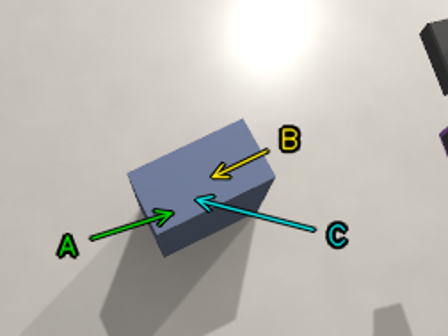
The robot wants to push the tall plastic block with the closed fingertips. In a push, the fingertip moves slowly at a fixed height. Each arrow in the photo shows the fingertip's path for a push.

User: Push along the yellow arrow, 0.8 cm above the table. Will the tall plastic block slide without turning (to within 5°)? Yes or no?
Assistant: No
